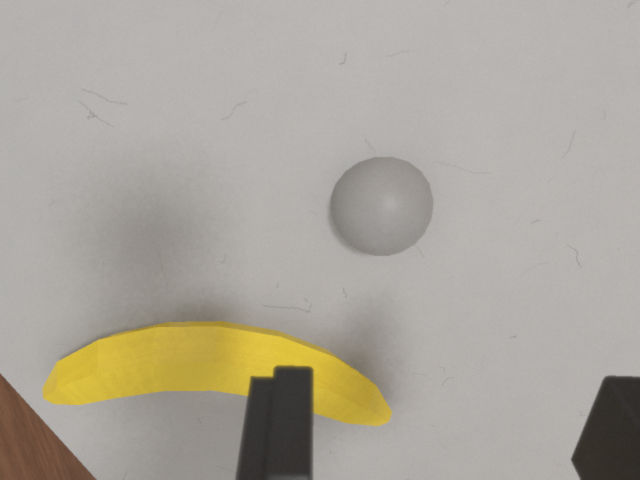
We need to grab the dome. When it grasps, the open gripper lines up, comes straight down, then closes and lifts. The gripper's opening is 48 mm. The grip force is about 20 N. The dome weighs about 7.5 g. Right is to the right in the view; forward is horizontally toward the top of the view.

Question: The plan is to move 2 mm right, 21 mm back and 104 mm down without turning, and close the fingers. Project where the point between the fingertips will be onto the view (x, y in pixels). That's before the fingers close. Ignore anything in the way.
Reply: (387, 234)

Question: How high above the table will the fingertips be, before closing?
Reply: 2 mm

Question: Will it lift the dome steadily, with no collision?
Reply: Yes

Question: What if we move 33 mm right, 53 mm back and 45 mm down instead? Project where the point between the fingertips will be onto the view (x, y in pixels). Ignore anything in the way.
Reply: (506, 423)

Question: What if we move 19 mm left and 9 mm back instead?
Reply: (338, 451)
